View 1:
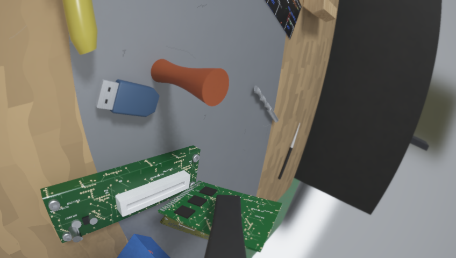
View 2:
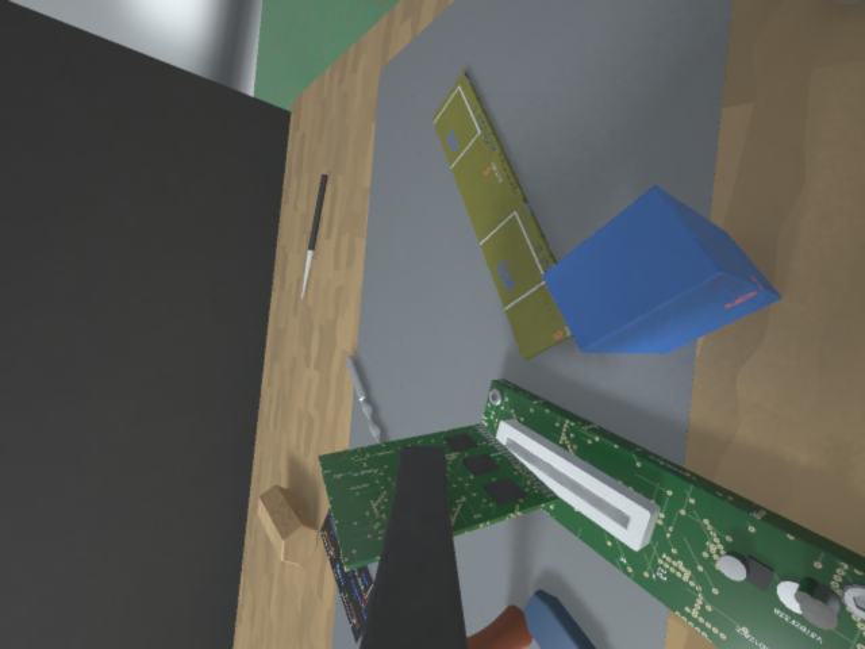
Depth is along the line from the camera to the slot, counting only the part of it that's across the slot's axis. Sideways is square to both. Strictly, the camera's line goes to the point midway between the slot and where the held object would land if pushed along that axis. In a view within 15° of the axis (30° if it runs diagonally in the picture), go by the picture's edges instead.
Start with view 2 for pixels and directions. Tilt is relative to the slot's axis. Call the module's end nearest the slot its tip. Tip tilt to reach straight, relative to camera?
16° away from the camera.

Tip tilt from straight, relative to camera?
16° toward the camera.

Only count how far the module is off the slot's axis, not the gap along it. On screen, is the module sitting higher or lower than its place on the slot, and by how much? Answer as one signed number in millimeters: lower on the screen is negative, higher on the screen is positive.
+9.5 mm

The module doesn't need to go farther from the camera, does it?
No, it doesn't.

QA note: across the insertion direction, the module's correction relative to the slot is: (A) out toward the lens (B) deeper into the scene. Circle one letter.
A

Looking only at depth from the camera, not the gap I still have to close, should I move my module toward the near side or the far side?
Toward the near side.
